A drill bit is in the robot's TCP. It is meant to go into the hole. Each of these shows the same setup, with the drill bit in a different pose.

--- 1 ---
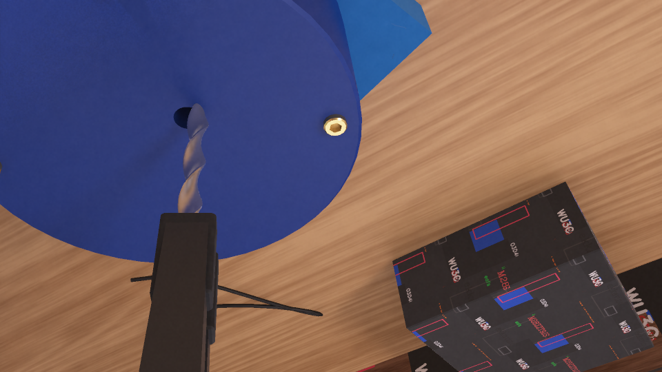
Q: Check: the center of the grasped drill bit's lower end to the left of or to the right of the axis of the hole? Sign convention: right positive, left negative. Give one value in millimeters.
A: 3

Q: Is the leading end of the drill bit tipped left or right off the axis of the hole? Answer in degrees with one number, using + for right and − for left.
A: 1

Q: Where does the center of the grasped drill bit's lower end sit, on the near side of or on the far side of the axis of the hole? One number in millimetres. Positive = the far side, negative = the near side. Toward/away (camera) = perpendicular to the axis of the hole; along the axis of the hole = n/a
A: -3

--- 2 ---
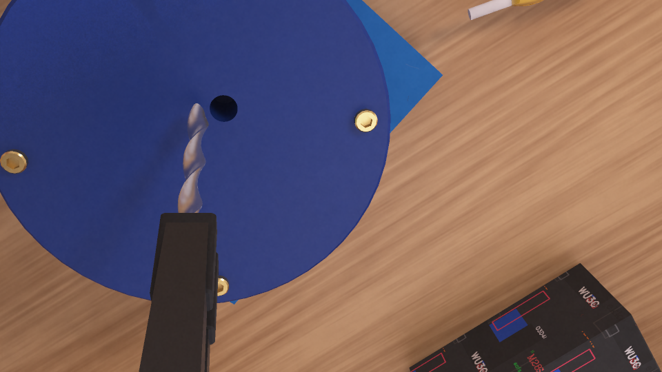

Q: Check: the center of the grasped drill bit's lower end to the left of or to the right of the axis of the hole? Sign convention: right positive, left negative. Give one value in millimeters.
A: -6

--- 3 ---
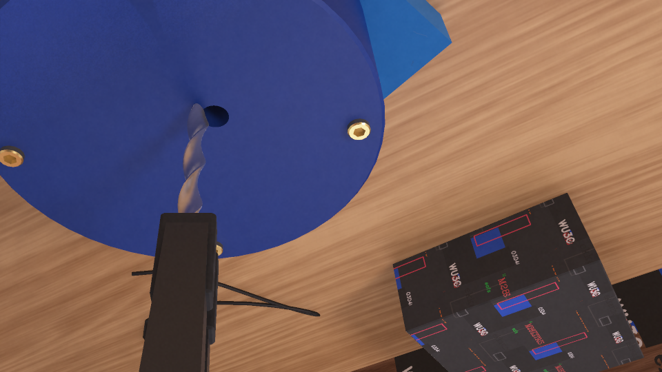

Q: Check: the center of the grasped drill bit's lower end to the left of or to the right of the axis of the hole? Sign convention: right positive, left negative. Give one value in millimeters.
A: -4

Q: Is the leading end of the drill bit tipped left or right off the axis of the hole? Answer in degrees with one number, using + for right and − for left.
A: 0

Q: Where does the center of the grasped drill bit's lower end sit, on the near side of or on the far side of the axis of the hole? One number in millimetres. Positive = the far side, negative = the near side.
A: -2

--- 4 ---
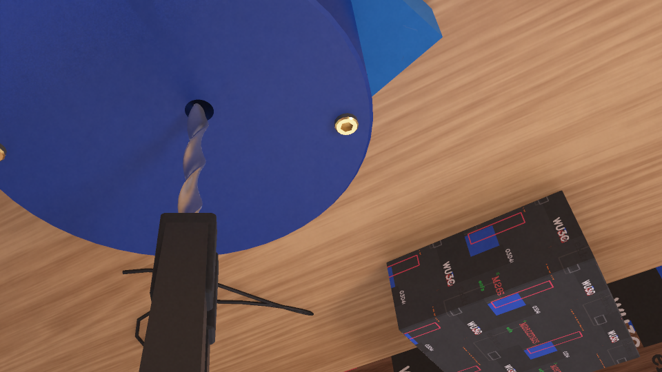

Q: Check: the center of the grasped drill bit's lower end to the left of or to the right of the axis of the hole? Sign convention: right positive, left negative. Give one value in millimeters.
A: 0

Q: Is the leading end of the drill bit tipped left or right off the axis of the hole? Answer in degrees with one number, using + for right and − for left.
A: 0

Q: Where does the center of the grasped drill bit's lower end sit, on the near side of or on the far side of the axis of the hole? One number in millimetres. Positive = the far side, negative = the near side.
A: 0

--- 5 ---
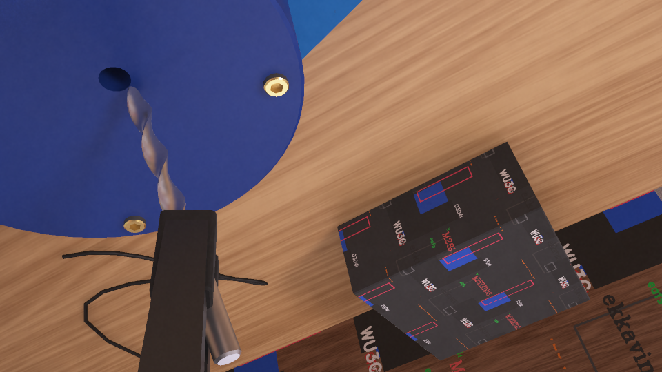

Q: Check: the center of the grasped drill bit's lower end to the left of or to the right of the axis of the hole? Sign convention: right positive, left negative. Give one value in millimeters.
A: 5

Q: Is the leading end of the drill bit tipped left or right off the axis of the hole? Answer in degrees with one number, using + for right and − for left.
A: -15

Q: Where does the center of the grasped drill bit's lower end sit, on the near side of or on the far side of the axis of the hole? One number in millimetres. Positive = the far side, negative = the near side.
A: 2
